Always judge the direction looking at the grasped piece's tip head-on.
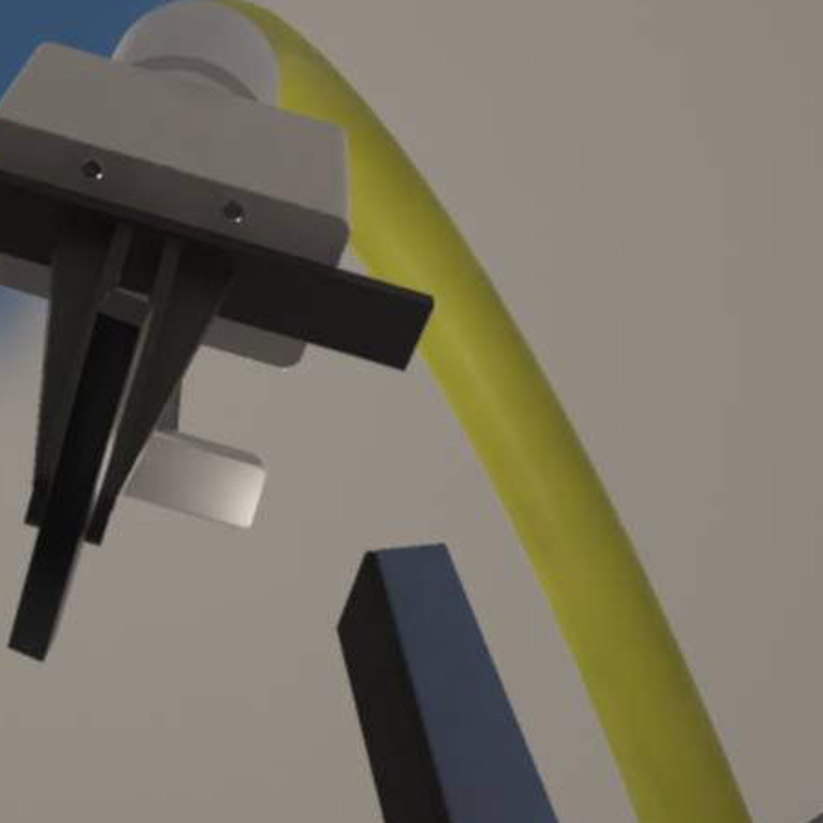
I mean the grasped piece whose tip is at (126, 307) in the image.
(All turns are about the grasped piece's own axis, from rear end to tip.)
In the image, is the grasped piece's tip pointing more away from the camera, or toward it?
Toward

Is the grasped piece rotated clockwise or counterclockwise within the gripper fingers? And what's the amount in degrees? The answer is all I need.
Clockwise, 9 degrees

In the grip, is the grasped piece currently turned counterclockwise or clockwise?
Clockwise
